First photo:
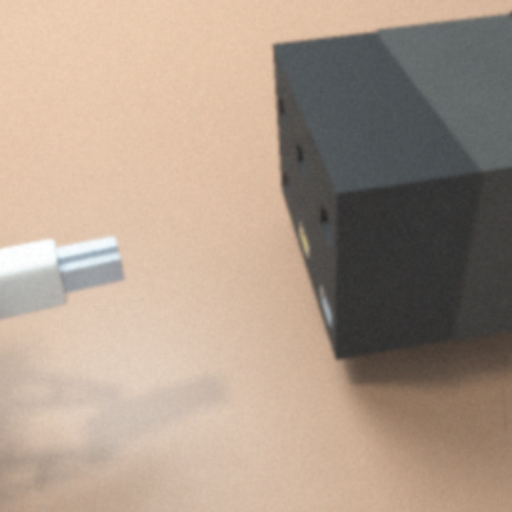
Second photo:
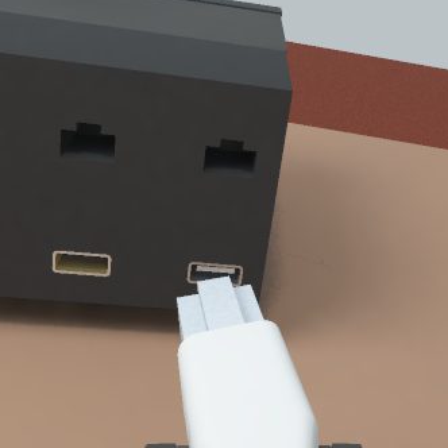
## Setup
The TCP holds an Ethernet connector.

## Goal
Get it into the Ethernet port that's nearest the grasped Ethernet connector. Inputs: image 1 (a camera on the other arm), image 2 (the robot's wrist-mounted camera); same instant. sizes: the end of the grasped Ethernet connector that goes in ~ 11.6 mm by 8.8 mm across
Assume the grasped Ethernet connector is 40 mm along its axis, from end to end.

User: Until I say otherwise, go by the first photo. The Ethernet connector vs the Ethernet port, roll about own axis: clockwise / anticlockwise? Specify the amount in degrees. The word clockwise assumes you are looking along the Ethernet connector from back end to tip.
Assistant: Anticlockwise, 10°
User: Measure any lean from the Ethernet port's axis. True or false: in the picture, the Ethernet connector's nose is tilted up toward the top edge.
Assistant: True
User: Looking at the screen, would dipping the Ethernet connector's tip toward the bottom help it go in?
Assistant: Yes
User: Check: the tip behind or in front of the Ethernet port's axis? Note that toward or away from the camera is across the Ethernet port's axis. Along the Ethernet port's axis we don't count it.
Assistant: Behind
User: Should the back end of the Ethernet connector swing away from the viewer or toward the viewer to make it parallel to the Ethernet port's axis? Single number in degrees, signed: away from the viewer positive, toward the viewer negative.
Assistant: +11
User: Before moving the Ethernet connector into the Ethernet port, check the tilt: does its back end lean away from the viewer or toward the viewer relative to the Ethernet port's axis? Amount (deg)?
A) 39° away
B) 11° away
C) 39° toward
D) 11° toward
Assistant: D
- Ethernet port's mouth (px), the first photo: [325, 226]
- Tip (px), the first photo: [119, 258]
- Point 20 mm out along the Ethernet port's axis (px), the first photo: [253, 237]
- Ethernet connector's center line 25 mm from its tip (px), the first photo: [20, 280]
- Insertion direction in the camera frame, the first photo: [0.98, -0.15, 0.12]
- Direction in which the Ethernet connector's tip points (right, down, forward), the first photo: [0.93, -0.21, 0.31]
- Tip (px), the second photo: [215, 308]
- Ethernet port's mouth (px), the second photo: [229, 162]
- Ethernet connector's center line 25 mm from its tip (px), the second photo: [244, 418]
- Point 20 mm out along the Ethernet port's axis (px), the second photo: [226, 200]
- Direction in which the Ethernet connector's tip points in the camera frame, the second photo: [-0.31, -0.30, 0.90]
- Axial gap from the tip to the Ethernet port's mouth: 56.1 mm
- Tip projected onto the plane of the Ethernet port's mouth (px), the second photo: [227, 164]
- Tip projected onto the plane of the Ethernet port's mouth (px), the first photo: [325, 226]
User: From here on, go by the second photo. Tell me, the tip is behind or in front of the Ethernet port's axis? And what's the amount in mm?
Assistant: Behind, 0.6 mm
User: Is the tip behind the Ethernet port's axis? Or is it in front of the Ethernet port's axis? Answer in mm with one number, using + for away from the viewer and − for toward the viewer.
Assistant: +0.6
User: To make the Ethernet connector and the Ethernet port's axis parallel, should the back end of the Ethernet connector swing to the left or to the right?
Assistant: Left
